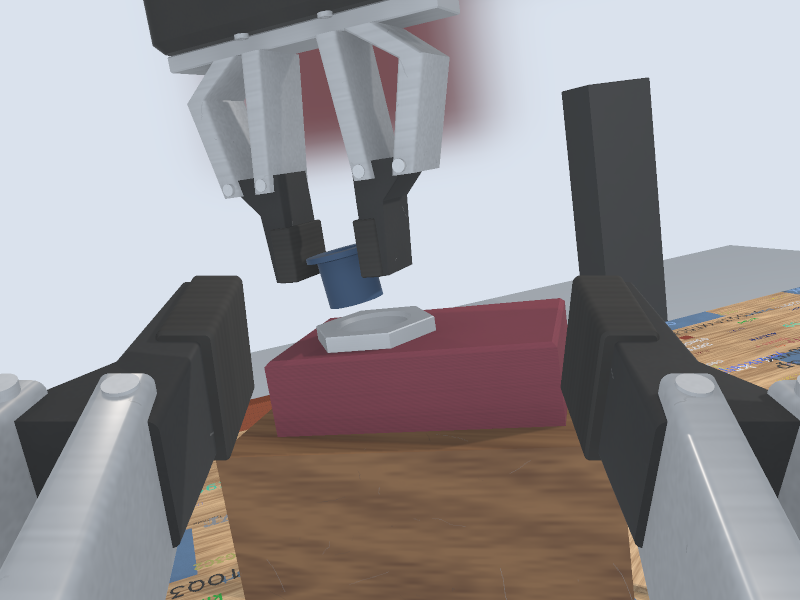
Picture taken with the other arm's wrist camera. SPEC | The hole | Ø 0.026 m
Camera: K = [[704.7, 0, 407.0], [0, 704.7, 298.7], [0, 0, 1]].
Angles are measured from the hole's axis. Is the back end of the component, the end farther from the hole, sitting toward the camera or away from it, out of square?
Away from it
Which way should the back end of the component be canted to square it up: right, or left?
It should be canted right.
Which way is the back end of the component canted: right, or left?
It's canted left.
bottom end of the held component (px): (356, 300)
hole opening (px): (373, 320)
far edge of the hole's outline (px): (372, 313)
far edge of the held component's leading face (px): (356, 296)
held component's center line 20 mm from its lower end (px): (342, 249)
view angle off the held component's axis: 82°
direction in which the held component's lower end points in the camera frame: [0.26, 0.95, 0.16]
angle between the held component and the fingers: 7°
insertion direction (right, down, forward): [0.14, 0.97, 0.19]
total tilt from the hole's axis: 7°
